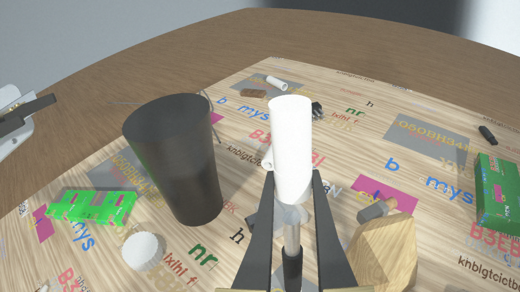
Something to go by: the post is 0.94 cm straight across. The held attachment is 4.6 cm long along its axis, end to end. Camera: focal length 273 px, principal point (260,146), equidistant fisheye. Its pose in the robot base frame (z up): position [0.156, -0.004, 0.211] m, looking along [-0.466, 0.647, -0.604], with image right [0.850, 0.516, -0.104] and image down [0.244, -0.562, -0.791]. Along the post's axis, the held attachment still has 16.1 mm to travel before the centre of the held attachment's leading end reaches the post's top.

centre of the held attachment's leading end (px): (293,192)
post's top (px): (291,218)
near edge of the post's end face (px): (291,225)
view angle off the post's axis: 37°
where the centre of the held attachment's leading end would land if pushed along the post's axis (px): (294,212)
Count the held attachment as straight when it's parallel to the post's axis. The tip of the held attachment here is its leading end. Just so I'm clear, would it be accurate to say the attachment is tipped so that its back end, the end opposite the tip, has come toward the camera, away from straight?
No
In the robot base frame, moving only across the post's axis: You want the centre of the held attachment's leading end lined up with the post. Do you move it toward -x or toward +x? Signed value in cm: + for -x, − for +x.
-0.02
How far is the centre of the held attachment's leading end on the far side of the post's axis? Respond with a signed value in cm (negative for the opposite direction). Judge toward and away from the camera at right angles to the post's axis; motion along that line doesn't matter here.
0.33
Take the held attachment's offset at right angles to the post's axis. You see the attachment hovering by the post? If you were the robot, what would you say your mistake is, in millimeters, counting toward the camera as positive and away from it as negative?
-3.3 mm
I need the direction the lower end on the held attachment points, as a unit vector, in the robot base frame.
[0.04, -0.07, -1.00]
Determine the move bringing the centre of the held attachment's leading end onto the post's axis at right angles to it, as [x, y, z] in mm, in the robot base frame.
[0.2, -3.6, 0.0]
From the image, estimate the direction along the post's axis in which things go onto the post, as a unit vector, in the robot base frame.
[0.00, 0.00, -1.00]
